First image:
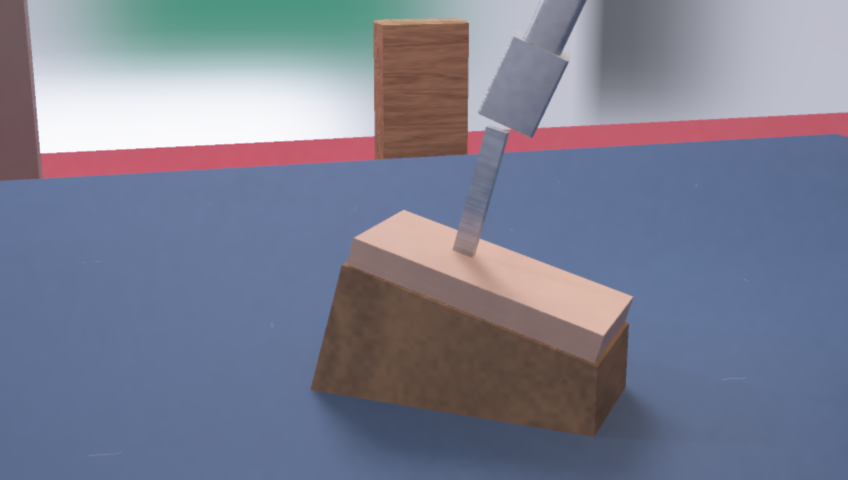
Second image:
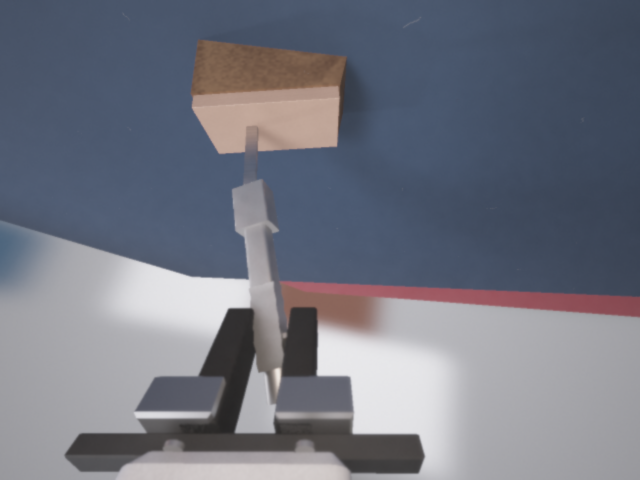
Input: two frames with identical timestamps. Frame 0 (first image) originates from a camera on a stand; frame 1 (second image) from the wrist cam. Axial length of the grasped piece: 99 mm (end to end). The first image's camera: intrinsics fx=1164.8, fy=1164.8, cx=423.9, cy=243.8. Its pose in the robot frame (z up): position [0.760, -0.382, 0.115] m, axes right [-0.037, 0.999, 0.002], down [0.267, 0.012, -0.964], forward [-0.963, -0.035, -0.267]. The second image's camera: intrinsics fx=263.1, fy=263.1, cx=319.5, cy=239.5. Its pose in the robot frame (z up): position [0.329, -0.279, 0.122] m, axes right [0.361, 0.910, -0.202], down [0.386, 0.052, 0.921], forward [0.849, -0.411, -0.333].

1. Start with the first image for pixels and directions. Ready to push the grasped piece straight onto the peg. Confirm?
No. Swing the grasped piece's tail end 9 degrees left, pivoting on its leading end. Twist it 13 degrees clockwise, as seen from its tail end. Move the grasped piece 1.9 mm left. Then slide it straight on.

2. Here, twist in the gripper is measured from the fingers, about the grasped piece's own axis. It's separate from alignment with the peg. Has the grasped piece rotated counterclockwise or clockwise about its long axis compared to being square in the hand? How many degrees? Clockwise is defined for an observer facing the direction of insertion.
counterclockwise, 13 degrees

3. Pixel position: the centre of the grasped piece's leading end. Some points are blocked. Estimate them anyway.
(506, 121)

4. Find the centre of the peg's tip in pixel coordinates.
(497, 129)

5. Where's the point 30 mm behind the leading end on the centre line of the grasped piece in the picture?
(551, 26)

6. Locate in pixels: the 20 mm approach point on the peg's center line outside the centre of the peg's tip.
(516, 63)

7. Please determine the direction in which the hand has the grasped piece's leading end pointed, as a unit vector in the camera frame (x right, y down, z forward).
[-0.39, 0.85, 0.34]

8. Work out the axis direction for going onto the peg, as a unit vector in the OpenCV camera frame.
[-0.24, 0.91, 0.35]

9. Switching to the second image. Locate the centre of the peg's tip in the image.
(249, 186)

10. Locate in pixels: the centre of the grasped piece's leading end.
(253, 190)

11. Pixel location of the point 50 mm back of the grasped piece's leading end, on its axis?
(264, 280)

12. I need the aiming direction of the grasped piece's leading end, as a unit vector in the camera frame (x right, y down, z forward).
[-0.21, -0.90, 0.39]

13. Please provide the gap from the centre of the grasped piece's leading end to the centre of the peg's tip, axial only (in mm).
3.1 mm

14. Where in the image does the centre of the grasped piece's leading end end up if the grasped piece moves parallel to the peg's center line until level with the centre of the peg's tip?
(253, 185)

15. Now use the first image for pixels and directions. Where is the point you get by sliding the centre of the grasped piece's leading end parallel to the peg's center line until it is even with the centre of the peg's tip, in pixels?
(504, 131)
